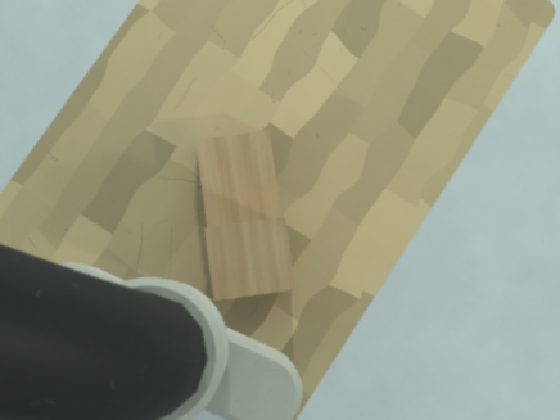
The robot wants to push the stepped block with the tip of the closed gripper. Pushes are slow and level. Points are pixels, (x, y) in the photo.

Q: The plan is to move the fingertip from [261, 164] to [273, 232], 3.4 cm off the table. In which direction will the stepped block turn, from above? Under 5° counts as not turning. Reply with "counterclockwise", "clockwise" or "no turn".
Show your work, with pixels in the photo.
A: In the photo, it goes mostly down.
The center of mass is at [246, 236].
The push's line passes right of the center of mass.
Pushing down, right of the center of mass, turns it clockwise.
Answer: clockwise
